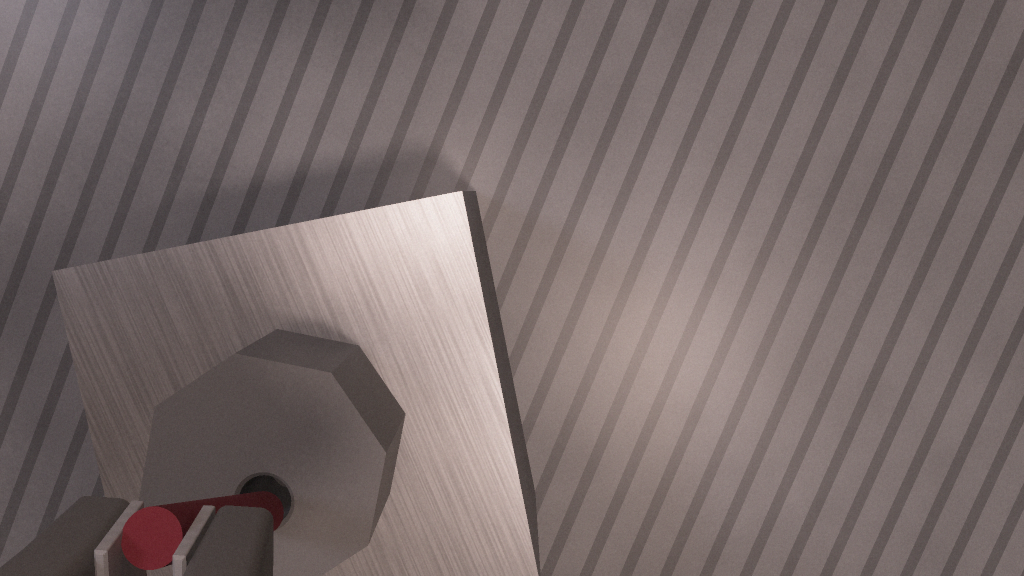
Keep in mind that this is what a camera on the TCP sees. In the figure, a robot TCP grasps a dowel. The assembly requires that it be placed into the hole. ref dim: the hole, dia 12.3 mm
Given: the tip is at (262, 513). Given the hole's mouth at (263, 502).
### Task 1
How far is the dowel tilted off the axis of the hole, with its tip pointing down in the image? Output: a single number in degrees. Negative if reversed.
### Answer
16

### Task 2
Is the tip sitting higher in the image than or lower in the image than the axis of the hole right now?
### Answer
Lower

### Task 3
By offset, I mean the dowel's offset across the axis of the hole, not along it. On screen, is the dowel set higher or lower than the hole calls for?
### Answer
lower

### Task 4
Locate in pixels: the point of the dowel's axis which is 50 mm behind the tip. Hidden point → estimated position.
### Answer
(187, 529)

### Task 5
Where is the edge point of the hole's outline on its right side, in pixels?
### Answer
(290, 502)

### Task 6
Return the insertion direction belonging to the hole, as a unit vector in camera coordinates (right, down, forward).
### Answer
[0.01, -0.09, 1.00]

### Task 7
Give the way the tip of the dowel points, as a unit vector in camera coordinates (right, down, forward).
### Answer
[0.01, 0.19, 0.98]

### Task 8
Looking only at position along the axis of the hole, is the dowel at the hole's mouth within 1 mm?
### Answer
No

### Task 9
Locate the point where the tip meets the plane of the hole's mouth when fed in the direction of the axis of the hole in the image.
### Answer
(268, 505)

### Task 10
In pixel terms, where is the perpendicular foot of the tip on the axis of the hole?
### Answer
(257, 509)
